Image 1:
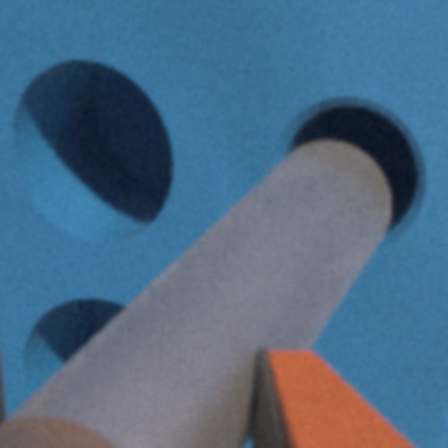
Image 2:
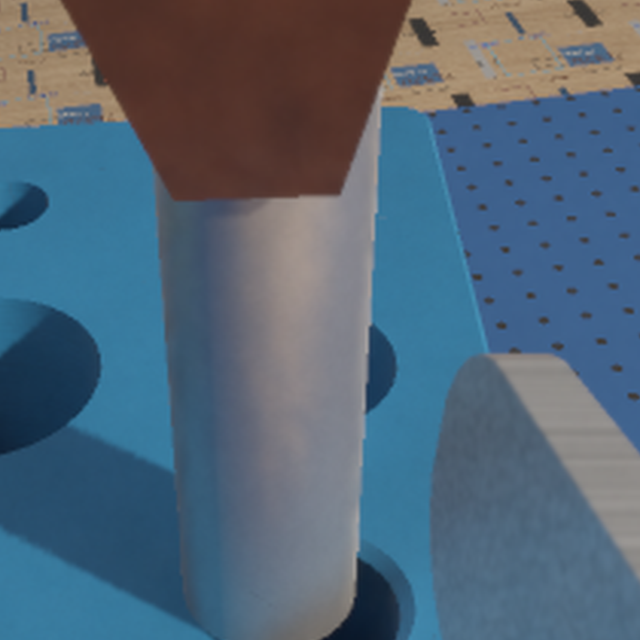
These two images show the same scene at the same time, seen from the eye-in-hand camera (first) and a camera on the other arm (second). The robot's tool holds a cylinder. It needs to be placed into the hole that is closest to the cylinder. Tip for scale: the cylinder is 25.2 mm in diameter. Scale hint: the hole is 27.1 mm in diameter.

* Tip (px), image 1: (328, 205)
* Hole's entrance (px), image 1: (346, 179)
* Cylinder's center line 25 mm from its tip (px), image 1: (292, 248)
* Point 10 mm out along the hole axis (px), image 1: (333, 194)
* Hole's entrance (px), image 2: (305, 601)
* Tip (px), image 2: (268, 584)
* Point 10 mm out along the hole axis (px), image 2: (307, 554)
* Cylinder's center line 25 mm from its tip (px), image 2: (267, 461)
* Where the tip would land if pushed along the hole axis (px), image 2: (268, 586)
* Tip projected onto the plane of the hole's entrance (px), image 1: (328, 204)
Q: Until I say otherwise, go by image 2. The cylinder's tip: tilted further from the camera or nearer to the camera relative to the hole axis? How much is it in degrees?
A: 0 degrees
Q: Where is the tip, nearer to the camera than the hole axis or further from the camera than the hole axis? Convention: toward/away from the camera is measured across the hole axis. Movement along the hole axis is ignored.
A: Further
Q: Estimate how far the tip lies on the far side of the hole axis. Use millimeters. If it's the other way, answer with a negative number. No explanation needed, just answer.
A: 2.9
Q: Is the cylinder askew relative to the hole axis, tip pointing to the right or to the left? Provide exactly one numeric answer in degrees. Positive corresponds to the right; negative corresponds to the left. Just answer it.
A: 0
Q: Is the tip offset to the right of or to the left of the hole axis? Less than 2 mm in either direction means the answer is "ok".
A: Left
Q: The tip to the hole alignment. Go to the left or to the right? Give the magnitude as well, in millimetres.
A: 5.5 mm right
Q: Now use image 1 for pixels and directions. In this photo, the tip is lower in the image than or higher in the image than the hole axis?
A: Lower
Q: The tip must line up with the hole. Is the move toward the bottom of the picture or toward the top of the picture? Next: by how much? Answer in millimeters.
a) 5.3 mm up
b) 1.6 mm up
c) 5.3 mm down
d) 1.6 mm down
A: a
